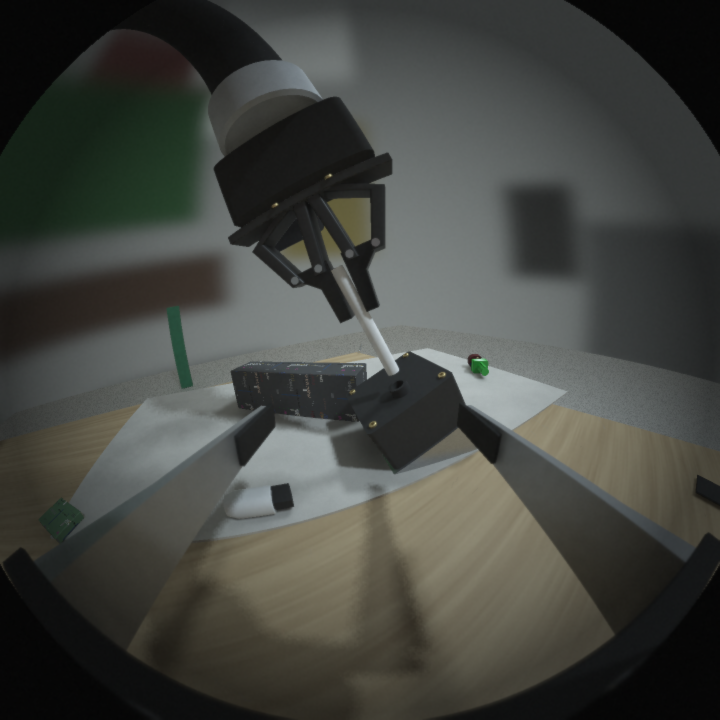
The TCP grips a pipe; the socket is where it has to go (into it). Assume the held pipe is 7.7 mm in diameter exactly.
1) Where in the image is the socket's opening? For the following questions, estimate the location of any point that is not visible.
(397, 384)
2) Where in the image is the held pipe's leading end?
(393, 372)
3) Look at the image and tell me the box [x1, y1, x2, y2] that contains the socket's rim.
[391, 380, 403, 389]
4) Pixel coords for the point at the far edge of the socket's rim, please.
(395, 381)
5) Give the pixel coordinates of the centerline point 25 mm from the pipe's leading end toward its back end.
(374, 336)
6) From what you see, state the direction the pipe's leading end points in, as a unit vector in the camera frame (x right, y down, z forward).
[0.48, 0.84, 0.25]
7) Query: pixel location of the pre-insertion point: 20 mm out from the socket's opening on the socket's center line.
(381, 357)
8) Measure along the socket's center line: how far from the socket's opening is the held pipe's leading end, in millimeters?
6 mm
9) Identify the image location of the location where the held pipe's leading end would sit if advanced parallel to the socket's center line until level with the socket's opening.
(397, 379)
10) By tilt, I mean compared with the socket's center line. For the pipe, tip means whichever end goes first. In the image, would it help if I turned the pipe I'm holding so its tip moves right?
Yes
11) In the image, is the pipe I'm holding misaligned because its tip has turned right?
No
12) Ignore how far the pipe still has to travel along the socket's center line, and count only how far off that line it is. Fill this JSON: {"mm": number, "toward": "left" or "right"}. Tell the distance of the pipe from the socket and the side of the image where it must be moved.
{"mm": 2, "toward": "left"}
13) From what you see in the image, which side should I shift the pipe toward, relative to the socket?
The left
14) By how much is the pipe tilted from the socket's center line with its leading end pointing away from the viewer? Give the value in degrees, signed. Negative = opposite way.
-5.5
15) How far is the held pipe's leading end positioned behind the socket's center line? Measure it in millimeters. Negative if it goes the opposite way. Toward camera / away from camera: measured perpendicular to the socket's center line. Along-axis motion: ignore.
5
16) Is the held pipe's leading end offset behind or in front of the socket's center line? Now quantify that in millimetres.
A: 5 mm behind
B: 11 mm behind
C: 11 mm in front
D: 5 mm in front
A
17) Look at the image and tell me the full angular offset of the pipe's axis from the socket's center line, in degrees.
5.9
